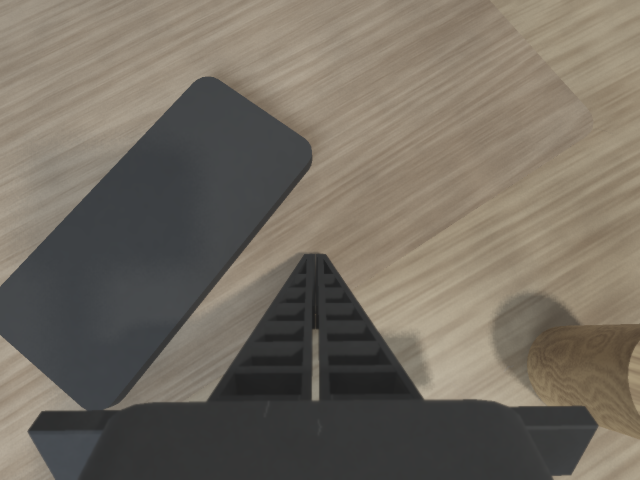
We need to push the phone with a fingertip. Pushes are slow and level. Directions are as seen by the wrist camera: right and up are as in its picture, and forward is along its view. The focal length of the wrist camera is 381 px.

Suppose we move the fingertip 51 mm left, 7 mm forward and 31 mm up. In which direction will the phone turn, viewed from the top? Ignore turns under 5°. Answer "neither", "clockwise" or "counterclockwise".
counterclockwise
